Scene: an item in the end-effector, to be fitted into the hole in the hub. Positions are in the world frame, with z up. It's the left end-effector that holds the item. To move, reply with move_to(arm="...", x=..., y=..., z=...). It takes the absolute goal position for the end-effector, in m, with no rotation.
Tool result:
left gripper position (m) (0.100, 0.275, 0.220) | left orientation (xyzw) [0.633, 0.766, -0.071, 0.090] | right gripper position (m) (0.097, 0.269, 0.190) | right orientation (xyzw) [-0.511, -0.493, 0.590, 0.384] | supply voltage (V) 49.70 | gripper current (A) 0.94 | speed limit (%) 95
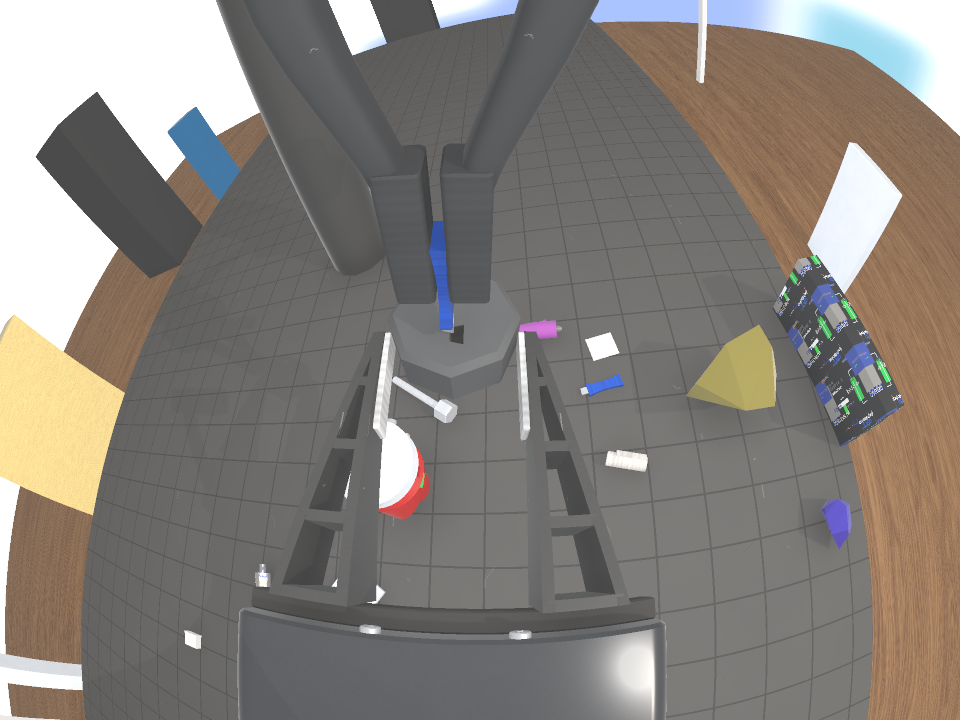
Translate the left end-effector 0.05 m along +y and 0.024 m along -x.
move_to(arm="left", x=0.076, y=0.325, z=0.220)
